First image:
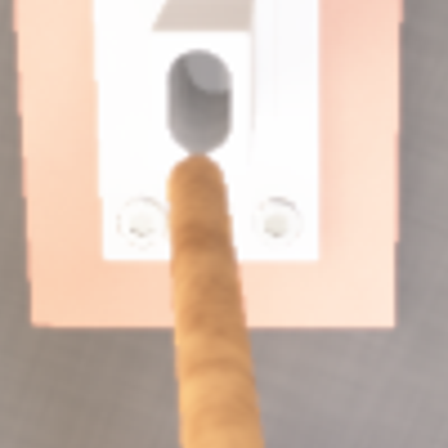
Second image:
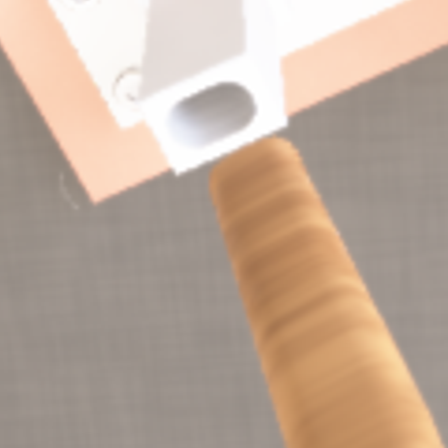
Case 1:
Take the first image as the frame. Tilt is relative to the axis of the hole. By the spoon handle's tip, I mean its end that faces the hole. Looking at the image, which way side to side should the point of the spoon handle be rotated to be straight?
Right
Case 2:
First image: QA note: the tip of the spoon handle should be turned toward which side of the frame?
Right
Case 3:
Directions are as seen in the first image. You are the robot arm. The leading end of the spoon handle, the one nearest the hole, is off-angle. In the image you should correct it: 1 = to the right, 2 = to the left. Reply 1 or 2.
1
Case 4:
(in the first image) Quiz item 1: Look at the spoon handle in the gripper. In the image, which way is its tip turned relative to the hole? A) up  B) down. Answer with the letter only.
A
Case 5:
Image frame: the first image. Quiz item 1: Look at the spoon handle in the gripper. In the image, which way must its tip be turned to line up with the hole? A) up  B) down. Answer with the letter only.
B
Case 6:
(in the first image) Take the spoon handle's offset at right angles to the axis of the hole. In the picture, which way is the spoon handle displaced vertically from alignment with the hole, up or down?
Down
